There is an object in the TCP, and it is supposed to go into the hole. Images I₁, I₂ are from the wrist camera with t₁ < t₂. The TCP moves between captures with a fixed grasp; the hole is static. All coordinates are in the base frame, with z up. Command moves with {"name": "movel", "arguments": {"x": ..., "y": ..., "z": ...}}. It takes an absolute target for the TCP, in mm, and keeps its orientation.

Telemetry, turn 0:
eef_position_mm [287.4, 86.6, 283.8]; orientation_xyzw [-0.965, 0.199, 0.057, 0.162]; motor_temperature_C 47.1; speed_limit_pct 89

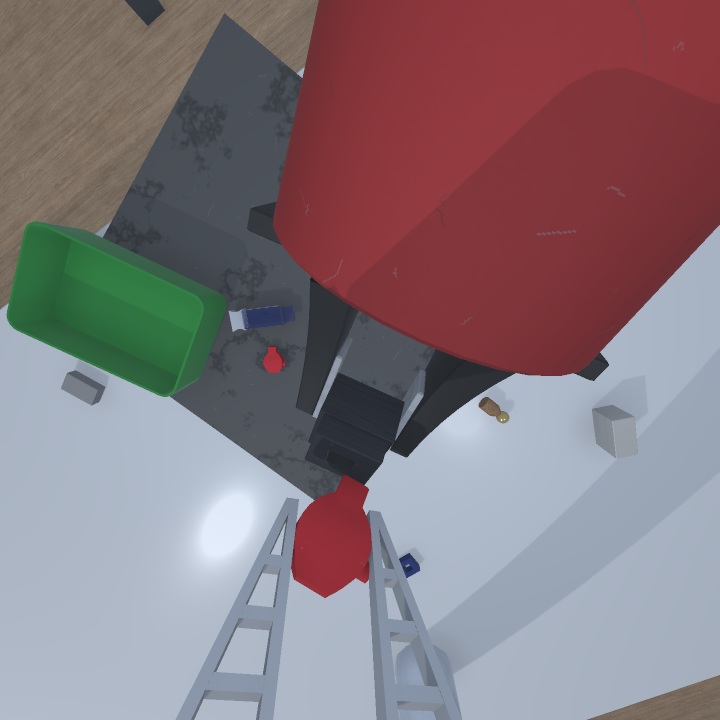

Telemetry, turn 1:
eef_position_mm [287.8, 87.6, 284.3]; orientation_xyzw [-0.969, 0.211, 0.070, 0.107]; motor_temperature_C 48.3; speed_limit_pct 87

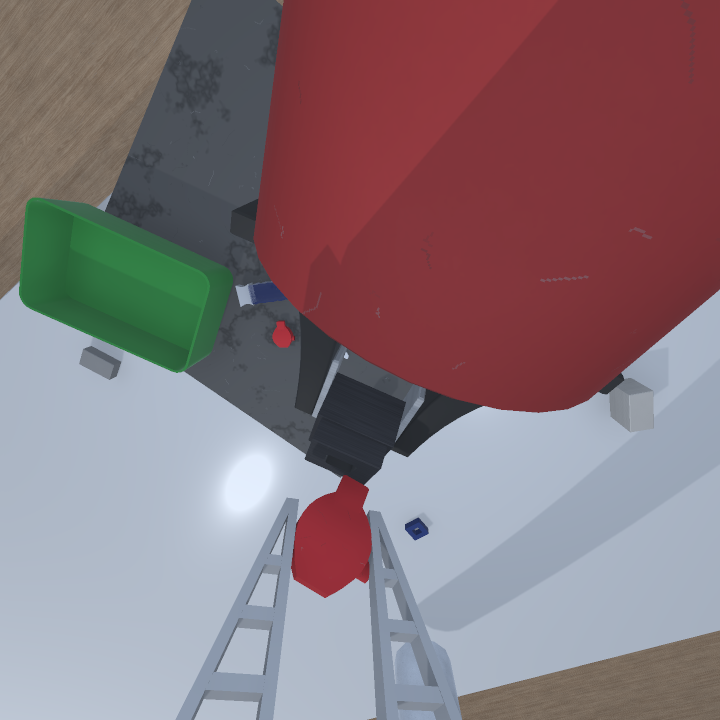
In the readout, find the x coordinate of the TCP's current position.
287.8
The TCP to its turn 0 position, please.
{"name": "movel", "arguments": {"x": 287.4, "y": 86.6, "z": 283.8}}
